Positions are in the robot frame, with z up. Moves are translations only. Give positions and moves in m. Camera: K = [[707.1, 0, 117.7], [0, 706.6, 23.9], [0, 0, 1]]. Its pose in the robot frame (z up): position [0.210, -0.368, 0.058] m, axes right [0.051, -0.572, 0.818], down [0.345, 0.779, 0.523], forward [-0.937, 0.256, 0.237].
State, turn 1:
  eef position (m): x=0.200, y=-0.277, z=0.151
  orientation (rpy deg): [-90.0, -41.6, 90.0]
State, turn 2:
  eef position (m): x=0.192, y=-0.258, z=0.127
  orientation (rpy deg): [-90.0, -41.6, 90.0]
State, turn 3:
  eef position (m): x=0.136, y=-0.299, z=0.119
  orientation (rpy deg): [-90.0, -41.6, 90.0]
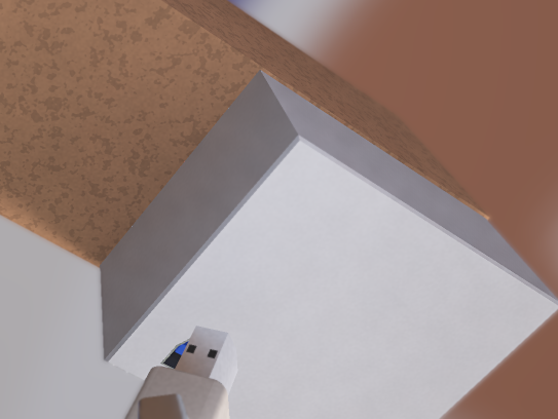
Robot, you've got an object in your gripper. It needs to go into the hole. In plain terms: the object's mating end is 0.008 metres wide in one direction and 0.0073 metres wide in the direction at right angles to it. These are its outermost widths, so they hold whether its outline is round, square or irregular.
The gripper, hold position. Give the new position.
x=0.136, y=-0.299, z=0.119
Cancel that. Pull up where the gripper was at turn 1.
x=0.200, y=-0.277, z=0.151
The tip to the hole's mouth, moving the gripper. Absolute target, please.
x=0.128, y=-0.289, z=0.123
